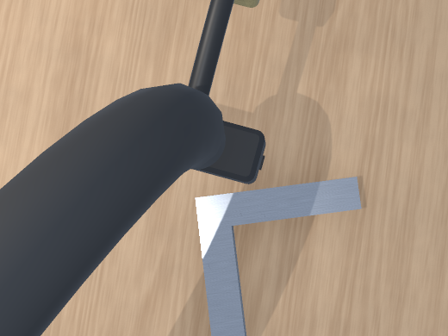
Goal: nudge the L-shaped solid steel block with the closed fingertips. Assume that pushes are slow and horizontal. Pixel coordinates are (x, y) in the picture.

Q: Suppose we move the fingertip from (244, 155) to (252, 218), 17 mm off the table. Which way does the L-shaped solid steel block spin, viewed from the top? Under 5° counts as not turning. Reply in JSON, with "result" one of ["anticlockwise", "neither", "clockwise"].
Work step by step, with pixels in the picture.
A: In the picture, it goes mostly down.
The center of mass is at (255, 236).
The push's line passes through the center of mass.
Pushing down, through the center of mass, slides it with almost no turn.
Answer: {"result": "neither"}
